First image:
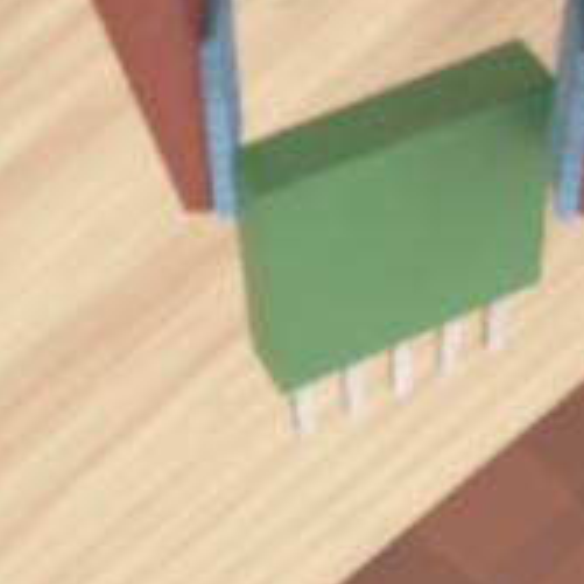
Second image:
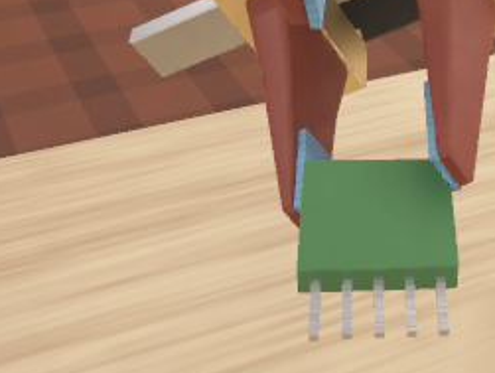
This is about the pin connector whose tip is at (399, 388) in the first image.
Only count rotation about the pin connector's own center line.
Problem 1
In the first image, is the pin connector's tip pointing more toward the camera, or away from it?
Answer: away
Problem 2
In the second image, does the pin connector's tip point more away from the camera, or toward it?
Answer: toward
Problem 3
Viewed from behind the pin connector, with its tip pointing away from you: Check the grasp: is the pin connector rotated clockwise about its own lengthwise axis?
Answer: no
